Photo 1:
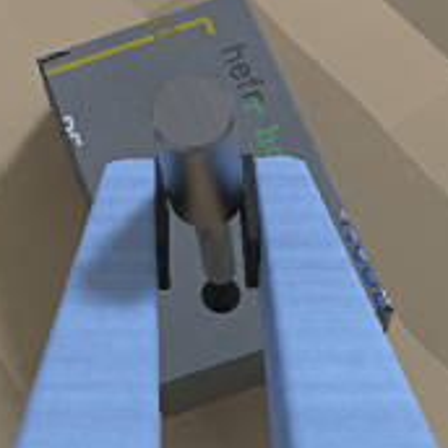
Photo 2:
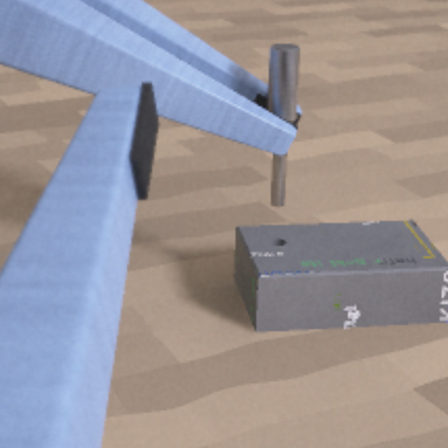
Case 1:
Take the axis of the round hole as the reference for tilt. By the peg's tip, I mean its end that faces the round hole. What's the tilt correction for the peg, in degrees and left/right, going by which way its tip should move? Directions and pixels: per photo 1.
3° left

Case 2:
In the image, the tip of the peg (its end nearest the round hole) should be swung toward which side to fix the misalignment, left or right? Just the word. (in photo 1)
left

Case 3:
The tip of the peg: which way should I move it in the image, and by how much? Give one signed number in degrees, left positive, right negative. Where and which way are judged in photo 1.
3°
